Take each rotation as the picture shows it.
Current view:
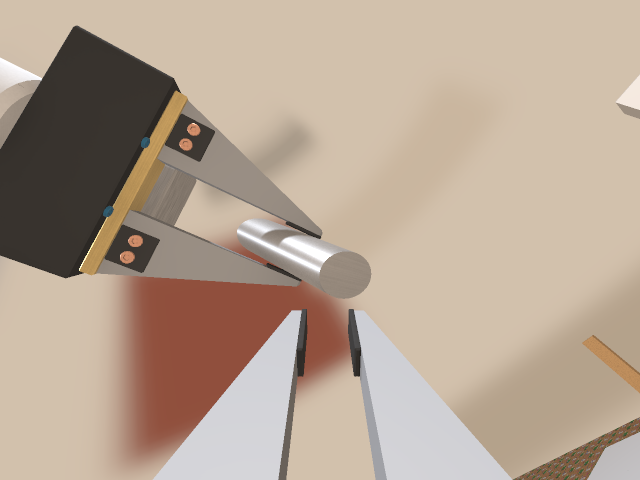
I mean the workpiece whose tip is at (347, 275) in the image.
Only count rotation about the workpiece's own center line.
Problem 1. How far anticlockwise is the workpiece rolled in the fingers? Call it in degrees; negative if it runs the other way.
+5
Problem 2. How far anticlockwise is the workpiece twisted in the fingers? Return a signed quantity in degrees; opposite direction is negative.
+5
